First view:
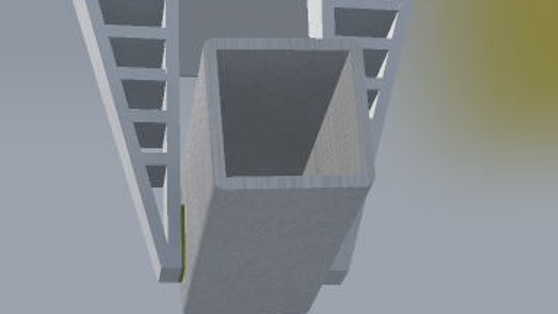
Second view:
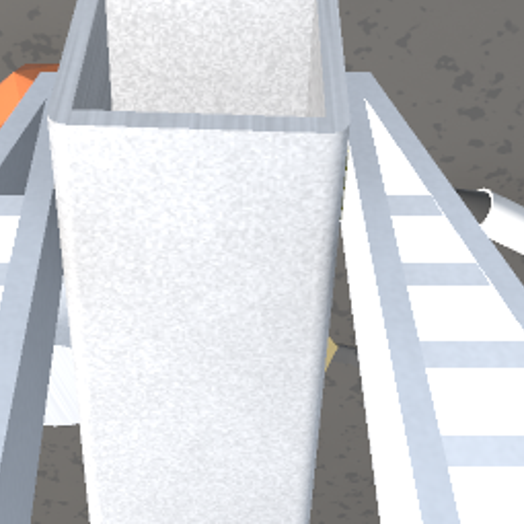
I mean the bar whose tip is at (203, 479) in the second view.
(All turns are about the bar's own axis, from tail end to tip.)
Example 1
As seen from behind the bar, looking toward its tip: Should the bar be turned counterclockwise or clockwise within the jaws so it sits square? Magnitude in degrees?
3 degrees counterclockwise
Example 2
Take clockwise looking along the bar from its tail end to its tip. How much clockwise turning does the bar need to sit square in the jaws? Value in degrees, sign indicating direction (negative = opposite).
-3
